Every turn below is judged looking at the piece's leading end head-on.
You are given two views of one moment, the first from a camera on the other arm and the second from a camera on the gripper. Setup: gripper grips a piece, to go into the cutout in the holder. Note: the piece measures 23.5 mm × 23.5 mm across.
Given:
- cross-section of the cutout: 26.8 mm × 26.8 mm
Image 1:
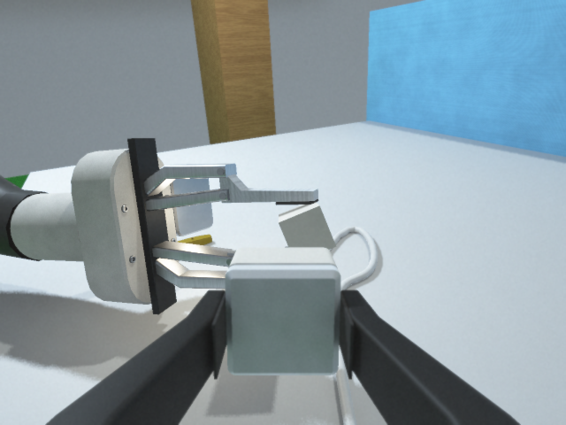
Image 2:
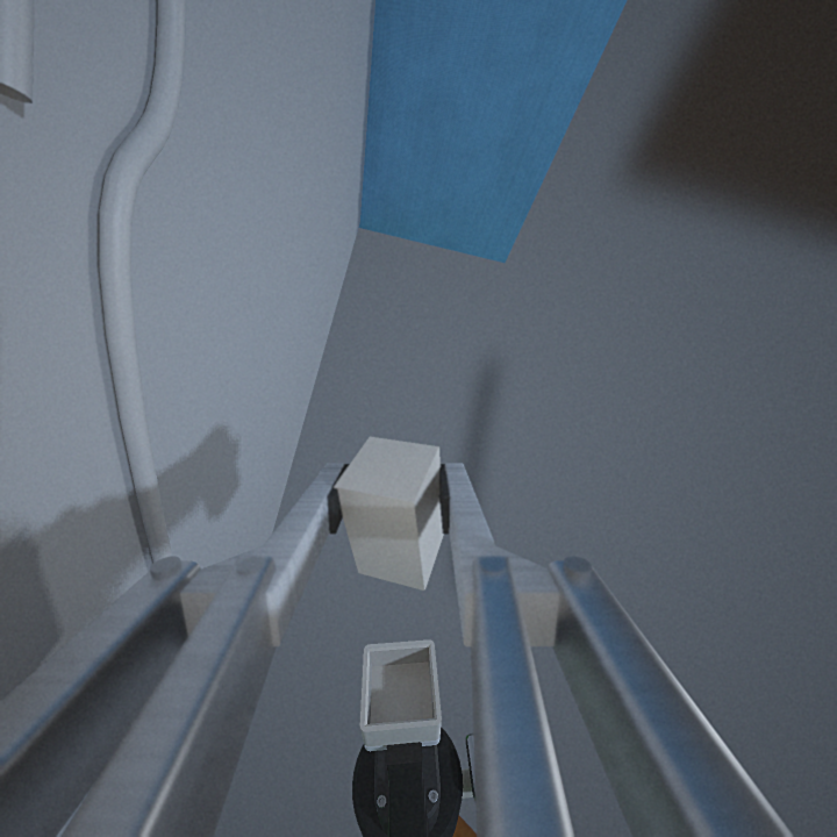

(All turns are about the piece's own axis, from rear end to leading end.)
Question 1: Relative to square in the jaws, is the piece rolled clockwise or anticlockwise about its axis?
anticlockwise

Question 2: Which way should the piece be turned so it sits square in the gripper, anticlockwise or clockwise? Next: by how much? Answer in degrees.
clockwise, 18°
